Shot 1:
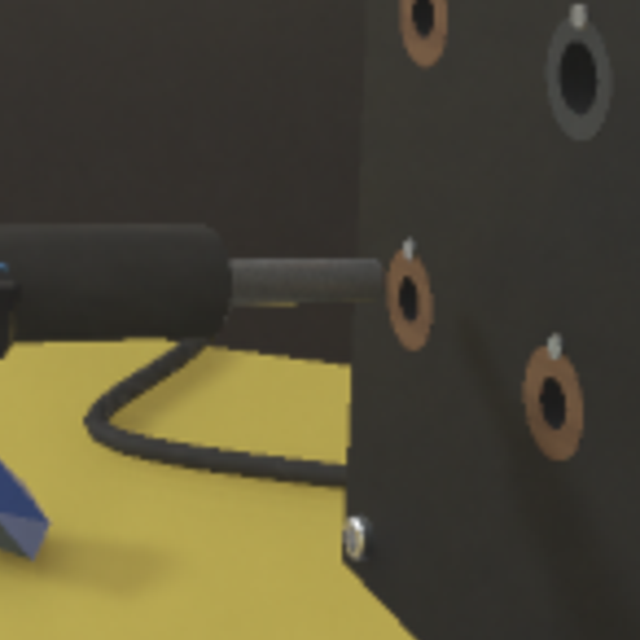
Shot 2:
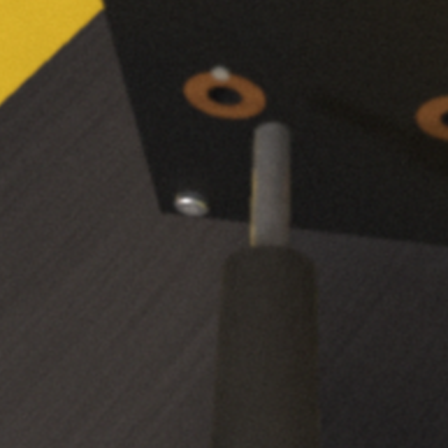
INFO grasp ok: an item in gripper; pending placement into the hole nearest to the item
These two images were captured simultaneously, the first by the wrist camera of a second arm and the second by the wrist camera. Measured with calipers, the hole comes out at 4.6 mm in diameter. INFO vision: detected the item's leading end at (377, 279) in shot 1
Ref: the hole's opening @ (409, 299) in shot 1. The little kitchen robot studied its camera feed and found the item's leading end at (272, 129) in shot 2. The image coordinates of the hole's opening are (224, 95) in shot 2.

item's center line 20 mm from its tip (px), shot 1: (184, 282)
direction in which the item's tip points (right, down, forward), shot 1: [0.88, 0.01, 0.47]
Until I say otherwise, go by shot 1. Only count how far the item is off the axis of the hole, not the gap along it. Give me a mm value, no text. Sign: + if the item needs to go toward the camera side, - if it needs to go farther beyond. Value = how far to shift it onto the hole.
-8.5
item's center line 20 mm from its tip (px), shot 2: (268, 288)
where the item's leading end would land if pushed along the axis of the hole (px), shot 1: (445, 272)
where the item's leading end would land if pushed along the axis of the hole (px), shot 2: (281, 78)
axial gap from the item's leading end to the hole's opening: 7.0 mm
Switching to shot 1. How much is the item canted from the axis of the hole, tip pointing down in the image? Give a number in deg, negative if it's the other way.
4
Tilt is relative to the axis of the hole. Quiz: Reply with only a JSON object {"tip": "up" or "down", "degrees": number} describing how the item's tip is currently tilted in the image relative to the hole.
{"tip": "down", "degrees": 4}
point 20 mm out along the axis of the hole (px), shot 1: (216, 320)
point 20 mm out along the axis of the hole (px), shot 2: (194, 247)
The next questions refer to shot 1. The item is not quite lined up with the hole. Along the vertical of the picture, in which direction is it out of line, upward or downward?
Upward
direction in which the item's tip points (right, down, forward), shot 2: [0.04, -0.72, 0.70]
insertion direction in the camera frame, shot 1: [0.94, -0.07, 0.33]
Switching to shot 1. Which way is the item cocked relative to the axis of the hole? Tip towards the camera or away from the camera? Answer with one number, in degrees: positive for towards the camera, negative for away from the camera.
-9
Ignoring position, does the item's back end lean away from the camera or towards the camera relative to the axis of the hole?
towards
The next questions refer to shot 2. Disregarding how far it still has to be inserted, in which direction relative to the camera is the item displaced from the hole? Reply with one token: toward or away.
toward
